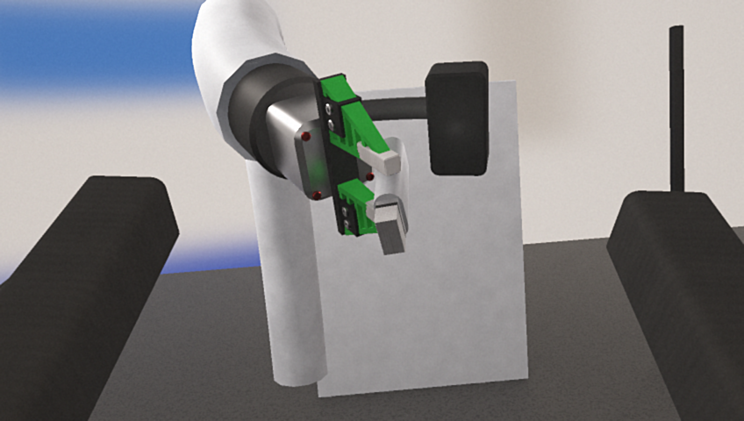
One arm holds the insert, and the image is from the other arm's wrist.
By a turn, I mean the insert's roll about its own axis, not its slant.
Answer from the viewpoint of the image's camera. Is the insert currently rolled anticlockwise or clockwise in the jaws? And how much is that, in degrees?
7° anticlockwise
